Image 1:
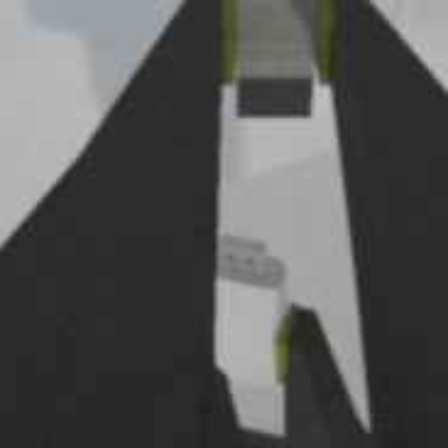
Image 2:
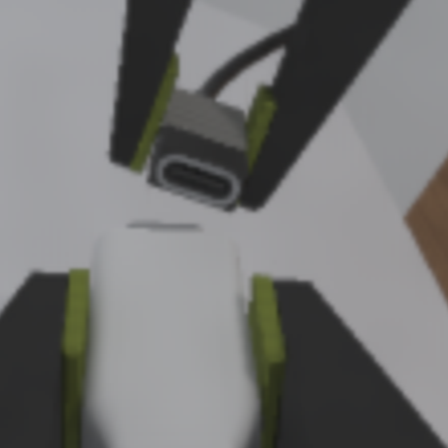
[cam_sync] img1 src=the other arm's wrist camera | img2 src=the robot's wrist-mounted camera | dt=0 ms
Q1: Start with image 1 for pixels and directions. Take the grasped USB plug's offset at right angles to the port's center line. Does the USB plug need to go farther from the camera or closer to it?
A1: Farther from the camera, by 3.9 mm.
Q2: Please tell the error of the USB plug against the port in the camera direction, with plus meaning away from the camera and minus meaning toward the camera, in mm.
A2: -3.9 mm
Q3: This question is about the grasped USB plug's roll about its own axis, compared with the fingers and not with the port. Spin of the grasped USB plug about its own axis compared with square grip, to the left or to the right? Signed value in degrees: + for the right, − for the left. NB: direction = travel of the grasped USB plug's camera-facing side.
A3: 0.0
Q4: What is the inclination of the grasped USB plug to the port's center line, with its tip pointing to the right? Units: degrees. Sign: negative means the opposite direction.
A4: -2.9
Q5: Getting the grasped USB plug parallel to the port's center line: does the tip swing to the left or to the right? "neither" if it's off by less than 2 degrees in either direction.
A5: right
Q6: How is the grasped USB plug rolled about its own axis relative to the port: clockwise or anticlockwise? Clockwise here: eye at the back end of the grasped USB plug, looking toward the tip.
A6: anticlockwise
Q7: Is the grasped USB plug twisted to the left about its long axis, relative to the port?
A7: yes
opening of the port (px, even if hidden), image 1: [273, 107]
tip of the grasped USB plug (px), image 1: [242, 241]
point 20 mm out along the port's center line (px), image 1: [270, 197]
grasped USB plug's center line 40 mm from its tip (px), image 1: [252, 364]
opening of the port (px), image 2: [197, 180]
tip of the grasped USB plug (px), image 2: [164, 233]
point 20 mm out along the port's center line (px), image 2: [195, 249]
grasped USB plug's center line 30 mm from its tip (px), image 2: [169, 386]
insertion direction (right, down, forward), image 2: [0.06, -0.45, 0.89]
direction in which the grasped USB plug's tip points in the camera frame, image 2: [0.02, -0.46, 0.89]
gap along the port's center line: 27.2 mm
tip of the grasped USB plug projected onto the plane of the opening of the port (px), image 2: [171, 140]
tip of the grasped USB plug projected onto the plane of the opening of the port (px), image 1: [242, 124]
